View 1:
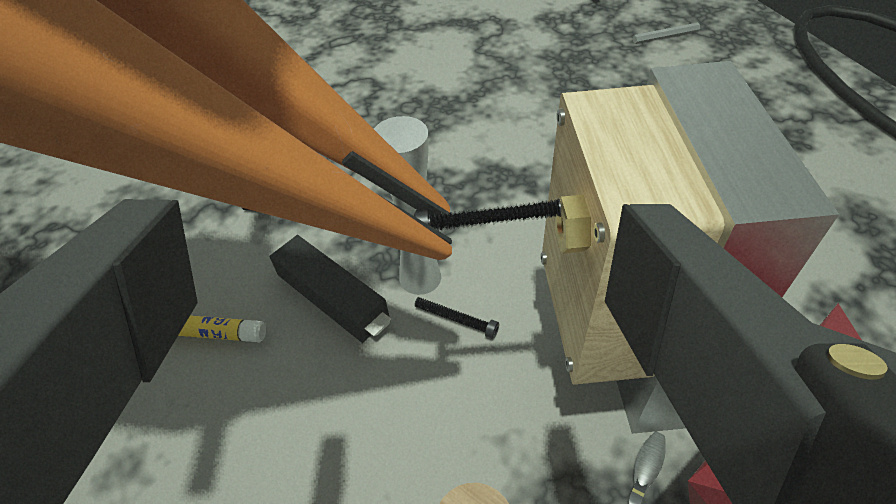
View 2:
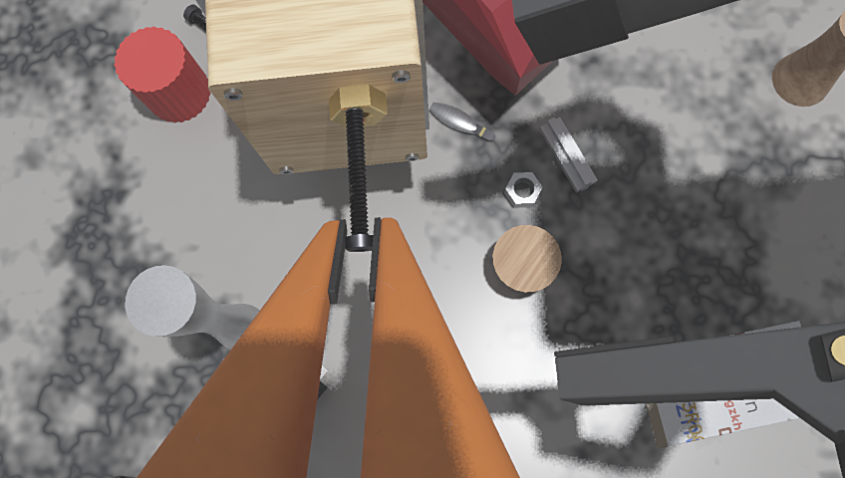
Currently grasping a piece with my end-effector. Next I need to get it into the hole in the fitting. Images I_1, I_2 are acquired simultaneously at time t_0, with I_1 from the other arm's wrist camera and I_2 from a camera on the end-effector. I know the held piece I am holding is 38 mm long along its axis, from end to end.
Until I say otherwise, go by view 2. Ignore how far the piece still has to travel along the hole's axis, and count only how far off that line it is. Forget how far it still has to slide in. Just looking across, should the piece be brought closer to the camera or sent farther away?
farther away
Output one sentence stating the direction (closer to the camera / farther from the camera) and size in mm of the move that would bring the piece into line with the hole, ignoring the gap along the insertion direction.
Move it 6.4 mm farther from the camera.
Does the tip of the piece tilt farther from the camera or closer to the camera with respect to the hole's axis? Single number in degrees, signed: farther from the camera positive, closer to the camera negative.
-5
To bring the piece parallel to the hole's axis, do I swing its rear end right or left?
Right
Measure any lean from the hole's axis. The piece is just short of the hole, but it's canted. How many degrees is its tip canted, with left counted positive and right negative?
-2°
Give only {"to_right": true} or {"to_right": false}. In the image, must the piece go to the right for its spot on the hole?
{"to_right": true}
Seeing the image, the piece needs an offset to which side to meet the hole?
The right
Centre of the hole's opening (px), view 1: (560, 225)
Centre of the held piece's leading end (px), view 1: (560, 207)
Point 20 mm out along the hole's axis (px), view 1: (485, 232)
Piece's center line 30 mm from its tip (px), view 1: (445, 221)
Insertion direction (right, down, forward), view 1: [1.00, -0.09, 0.01]
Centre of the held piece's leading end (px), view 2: (354, 110)
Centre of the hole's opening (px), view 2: (358, 117)
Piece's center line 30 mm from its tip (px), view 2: (359, 220)
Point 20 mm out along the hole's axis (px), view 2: (364, 186)
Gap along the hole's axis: 0.5 mm
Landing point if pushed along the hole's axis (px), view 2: (354, 108)
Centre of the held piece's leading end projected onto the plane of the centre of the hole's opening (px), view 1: (562, 207)
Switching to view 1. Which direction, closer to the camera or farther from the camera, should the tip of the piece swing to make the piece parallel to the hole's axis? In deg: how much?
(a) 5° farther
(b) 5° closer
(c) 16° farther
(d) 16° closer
a
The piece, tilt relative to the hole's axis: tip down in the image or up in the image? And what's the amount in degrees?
Up, 1°
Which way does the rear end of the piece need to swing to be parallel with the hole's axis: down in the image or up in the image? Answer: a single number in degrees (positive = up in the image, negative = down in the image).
+1
